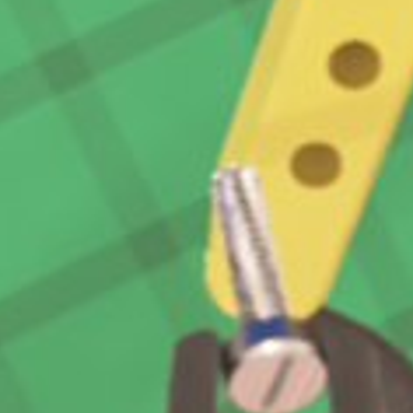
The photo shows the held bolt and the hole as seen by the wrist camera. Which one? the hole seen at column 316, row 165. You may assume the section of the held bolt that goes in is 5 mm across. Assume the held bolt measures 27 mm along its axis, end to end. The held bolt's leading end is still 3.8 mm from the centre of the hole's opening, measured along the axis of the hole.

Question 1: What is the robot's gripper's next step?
Swing the held bolt's back end 10.0° to the left and 12.6° nearer to the camera, pivoting on its tip. Shift the held bolt 8.6 mm to the right. Then slide it straight in.
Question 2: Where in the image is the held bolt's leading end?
(234, 181)
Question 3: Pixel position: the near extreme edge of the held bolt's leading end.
(235, 163)
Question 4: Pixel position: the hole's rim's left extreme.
(289, 165)
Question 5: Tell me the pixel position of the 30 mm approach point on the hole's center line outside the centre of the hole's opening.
(324, 331)
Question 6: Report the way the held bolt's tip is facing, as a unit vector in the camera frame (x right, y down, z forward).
[-0.17, -0.58, 0.80]
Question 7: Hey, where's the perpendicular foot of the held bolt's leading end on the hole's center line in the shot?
(317, 183)
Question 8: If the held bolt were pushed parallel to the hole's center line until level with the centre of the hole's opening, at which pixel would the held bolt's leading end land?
(235, 163)
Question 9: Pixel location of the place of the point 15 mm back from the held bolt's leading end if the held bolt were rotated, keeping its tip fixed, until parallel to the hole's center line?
(229, 259)
